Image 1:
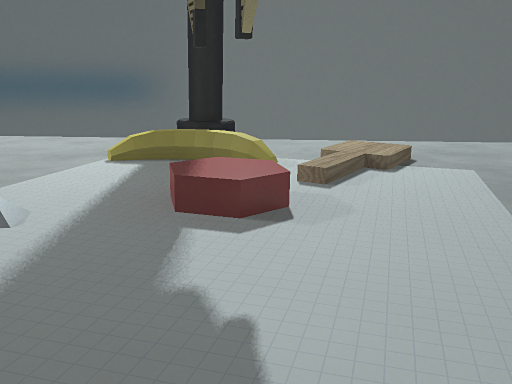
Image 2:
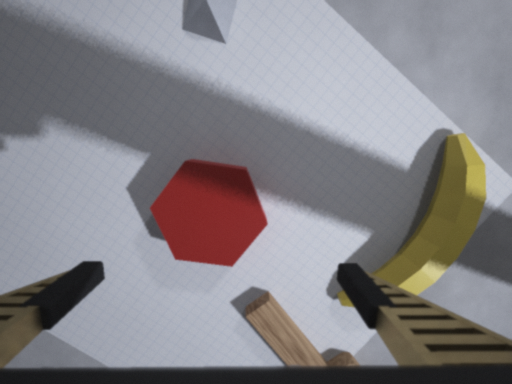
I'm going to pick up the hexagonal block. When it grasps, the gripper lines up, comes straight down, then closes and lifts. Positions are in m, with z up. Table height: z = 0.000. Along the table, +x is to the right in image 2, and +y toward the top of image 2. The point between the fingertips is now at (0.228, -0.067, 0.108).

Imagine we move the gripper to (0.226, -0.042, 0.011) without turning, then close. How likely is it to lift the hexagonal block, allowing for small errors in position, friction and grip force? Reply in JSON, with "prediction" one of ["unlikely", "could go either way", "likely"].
{"prediction": "could go either way"}

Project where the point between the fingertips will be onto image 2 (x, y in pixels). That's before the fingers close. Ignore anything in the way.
(231, 180)

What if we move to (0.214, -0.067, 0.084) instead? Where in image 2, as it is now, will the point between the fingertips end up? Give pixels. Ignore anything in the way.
(198, 247)

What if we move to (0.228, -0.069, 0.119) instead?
(219, 292)

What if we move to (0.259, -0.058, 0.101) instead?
(293, 243)

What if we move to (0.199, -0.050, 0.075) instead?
(171, 212)

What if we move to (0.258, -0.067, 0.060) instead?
(278, 230)

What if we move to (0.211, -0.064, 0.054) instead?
(203, 224)

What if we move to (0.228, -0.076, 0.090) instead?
(226, 270)

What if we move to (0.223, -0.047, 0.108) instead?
(206, 225)
